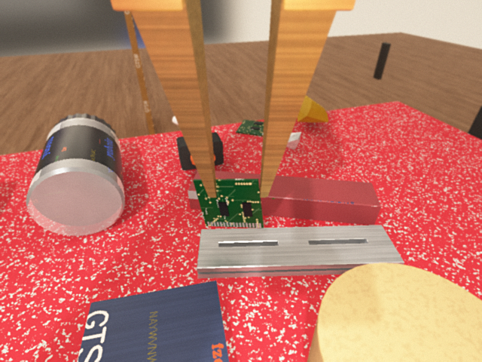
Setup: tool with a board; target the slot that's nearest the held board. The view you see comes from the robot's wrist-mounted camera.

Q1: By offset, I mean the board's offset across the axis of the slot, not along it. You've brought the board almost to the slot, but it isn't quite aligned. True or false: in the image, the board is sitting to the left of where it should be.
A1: True
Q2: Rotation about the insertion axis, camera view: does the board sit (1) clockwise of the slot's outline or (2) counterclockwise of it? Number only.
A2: 1
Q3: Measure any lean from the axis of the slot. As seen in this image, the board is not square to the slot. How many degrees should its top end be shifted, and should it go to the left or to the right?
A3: 7.3 degrees, to the right
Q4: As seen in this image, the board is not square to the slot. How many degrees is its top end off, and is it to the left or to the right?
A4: 7.3 degrees, to the left
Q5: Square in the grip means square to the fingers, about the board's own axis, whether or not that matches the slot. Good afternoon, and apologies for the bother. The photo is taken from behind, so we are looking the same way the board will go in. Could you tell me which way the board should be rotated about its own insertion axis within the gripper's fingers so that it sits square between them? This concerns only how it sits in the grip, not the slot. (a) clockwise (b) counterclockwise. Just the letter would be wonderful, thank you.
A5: b
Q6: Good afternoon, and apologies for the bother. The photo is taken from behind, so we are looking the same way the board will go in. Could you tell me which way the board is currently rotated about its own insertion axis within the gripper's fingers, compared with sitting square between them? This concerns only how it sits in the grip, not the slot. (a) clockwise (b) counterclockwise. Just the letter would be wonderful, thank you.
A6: a
